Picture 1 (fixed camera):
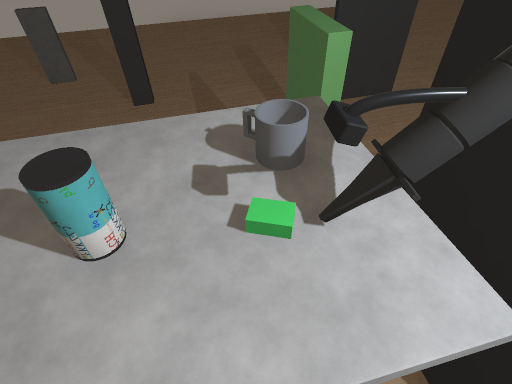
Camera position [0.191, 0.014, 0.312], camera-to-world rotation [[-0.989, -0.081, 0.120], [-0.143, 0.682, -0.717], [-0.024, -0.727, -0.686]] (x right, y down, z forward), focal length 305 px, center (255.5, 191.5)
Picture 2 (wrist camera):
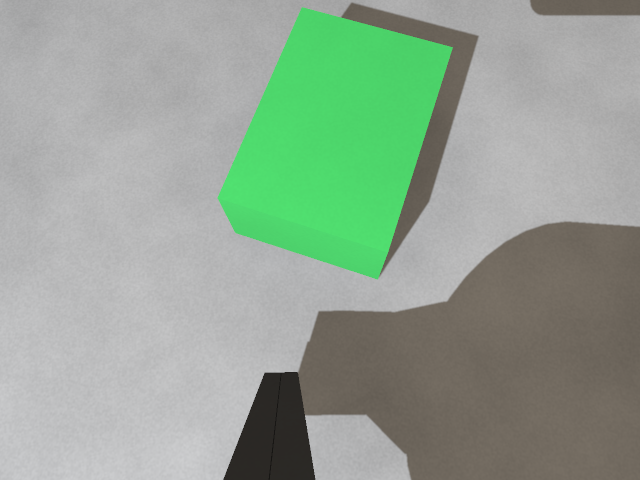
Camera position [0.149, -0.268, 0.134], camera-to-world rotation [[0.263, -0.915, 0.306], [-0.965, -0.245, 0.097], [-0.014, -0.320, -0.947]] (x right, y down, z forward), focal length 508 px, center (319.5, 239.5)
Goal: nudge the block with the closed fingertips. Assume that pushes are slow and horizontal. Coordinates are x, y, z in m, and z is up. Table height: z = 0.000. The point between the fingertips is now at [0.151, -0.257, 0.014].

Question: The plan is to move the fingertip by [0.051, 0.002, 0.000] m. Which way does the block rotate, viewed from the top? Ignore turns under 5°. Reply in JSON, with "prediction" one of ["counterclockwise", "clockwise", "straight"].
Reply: {"prediction": "straight"}
